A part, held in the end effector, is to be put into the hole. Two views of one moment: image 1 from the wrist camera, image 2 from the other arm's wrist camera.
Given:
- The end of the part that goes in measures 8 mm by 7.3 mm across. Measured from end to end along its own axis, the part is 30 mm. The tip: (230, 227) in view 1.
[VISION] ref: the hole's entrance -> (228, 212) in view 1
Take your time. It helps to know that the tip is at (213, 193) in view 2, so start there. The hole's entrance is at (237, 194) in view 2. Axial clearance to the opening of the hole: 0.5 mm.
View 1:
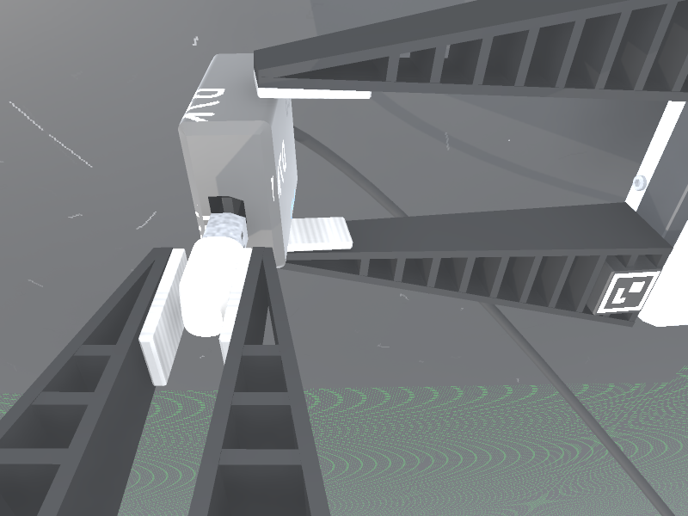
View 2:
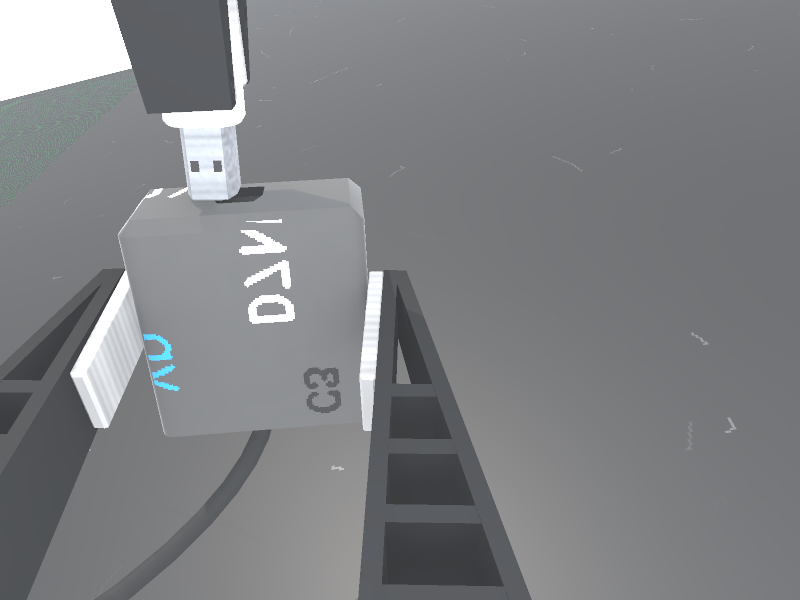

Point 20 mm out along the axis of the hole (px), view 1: (210, 270)
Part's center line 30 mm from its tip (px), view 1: (203, 318)
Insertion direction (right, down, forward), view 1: [0.01, -0.62, 0.78]
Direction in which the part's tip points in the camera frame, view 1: [0.01, -0.59, 0.81]
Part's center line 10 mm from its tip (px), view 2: (206, 133)
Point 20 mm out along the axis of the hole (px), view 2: (219, 69)
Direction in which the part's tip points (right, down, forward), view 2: [-0.01, 0.89, 0.46]
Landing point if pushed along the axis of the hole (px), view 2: (214, 196)
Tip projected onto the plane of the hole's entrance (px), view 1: (230, 226)

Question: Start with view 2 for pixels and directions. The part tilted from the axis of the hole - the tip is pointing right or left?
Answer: Left

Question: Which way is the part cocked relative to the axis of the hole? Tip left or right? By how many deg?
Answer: Left, 2°

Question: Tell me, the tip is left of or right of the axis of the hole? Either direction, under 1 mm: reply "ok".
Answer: Left

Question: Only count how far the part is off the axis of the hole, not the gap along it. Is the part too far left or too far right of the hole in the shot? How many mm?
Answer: Left, 3.8 mm

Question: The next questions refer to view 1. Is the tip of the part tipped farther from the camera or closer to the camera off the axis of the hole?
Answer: Farther

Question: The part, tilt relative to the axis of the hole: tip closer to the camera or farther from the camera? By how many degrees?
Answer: Farther, 2°

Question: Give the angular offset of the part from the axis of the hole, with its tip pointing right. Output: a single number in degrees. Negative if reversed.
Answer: 1
